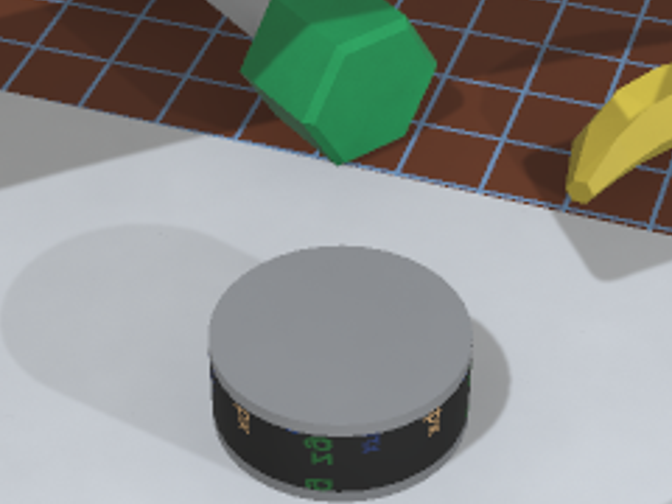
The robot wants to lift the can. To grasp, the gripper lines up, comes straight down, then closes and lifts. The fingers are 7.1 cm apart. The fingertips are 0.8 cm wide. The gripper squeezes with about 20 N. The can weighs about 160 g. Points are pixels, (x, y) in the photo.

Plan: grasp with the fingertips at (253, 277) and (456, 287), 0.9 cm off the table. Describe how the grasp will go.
The fingers miss it, and close on air.
